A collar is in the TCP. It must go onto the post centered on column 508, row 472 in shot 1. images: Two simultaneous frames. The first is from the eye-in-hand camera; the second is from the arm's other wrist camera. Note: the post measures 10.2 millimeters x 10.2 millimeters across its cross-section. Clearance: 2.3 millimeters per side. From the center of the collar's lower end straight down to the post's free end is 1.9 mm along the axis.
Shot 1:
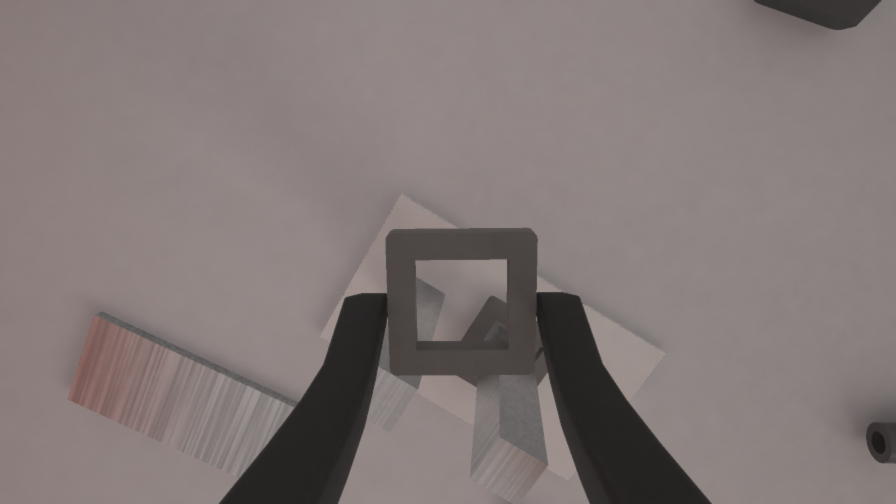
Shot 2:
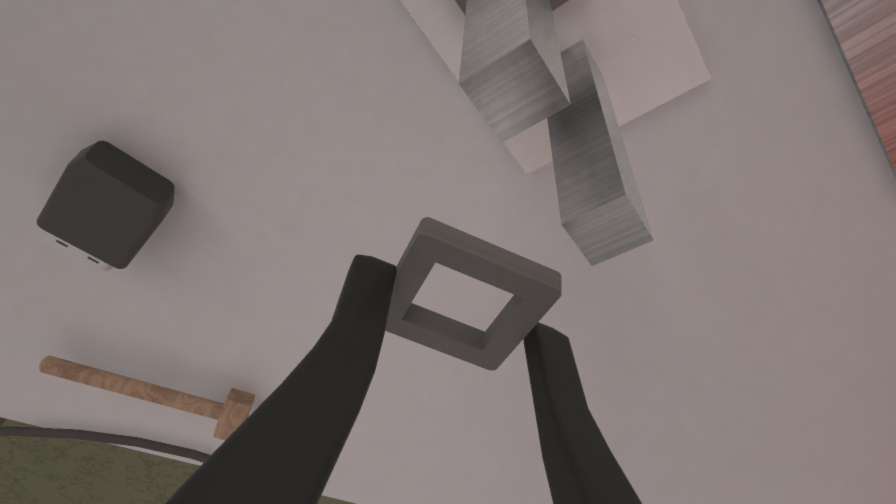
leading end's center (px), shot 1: (461, 298)
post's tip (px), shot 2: (515, 94)
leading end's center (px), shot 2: (463, 290)
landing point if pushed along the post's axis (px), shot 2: (464, 282)
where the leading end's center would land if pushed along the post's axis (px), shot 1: (462, 294)

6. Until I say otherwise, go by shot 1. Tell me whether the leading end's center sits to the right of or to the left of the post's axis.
left

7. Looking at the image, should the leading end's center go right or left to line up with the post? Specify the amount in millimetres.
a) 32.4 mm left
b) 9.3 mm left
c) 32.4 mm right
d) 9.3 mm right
d

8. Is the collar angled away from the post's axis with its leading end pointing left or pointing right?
left

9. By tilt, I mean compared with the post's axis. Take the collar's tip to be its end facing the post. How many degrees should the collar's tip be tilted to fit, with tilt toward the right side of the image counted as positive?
4°

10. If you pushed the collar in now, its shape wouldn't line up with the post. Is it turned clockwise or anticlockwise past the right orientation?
It's turned anticlockwise past it.

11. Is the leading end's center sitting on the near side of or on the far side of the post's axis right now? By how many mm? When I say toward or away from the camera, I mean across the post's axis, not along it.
32.9 mm to the near side

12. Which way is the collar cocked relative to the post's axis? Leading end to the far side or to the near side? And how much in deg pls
2° to the far side

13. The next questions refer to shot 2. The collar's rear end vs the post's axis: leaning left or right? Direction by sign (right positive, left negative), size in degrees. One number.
-4
